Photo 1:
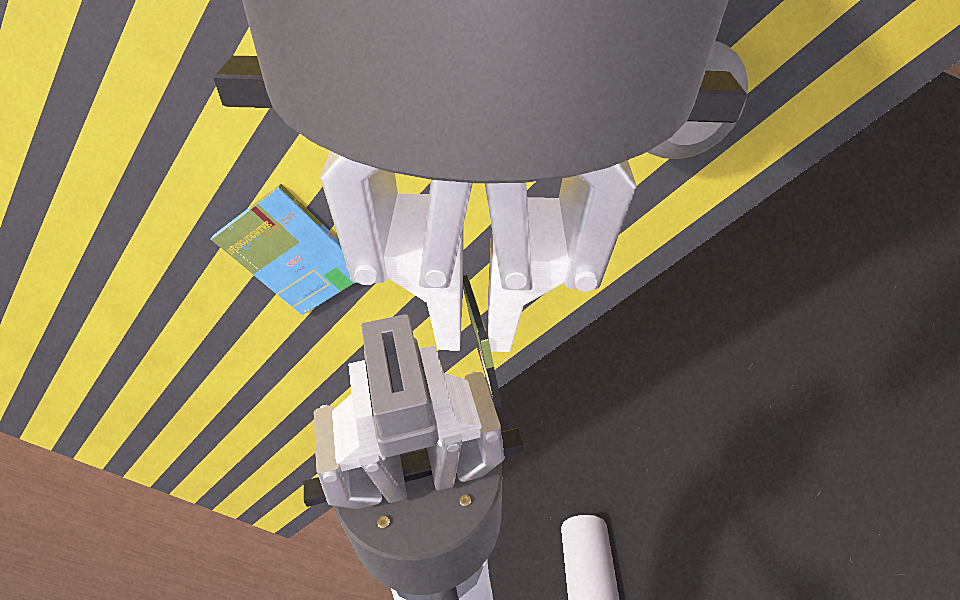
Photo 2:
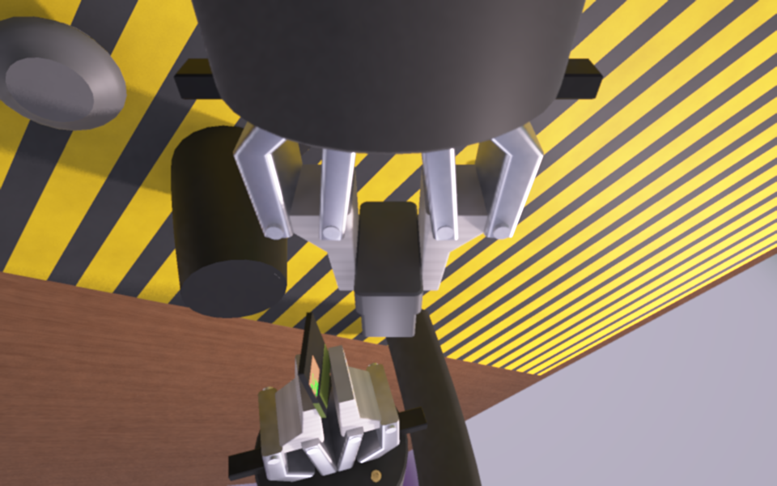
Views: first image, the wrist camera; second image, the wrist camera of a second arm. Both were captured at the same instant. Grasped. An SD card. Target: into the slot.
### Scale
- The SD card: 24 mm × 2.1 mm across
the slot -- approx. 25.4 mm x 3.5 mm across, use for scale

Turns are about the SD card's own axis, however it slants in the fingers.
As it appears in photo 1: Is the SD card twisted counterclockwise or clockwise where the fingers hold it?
Counterclockwise
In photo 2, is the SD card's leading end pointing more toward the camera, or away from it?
Toward
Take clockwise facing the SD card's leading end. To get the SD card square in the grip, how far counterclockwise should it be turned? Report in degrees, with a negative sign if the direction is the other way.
15
